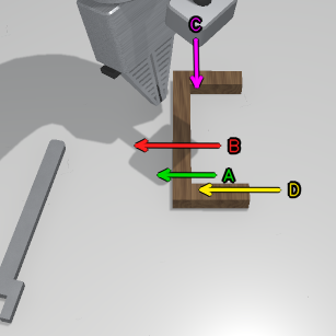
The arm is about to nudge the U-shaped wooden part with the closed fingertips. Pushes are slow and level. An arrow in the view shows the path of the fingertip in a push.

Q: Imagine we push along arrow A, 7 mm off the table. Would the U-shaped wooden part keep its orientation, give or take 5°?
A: No.

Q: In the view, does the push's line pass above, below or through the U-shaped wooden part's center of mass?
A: Below it

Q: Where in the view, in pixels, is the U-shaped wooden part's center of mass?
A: (196, 136)

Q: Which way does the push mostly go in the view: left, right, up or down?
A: left

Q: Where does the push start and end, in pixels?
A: From (214, 175) to (159, 174)
